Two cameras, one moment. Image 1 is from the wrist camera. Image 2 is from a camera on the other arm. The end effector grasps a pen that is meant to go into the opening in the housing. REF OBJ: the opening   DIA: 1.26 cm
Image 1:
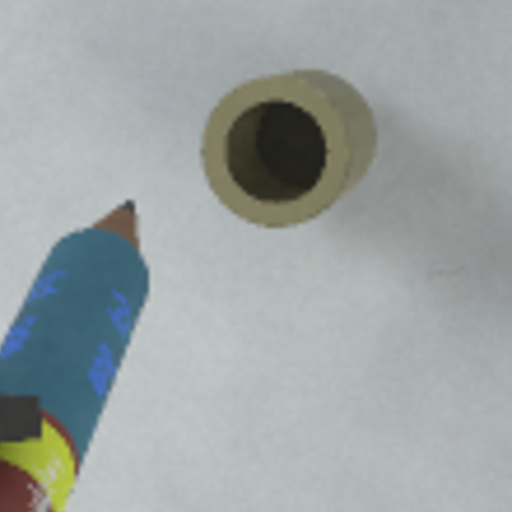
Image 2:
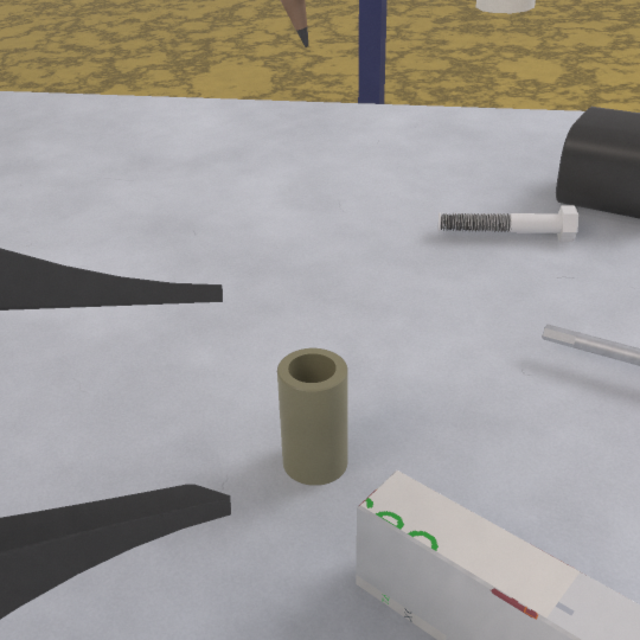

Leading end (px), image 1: (129, 204)
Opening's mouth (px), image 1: (275, 152)
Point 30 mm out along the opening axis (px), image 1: (237, 169)
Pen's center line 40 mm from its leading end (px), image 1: (26, 433)
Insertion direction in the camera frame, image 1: [0.22, -0.16, 0.96]
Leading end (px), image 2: (307, 46)
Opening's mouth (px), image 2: (312, 368)
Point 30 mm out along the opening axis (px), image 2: (308, 269)
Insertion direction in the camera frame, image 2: [0.07, 0.83, 0.56]
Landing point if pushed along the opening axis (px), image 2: (316, 368)
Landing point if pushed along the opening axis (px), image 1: (272, 144)
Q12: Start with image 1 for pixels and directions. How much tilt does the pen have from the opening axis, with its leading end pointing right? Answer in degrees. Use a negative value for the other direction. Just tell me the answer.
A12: -2
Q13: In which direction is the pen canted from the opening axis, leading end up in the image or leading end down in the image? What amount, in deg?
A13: Up, 16°
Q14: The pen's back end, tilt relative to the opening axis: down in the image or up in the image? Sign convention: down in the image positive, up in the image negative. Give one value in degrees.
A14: 16
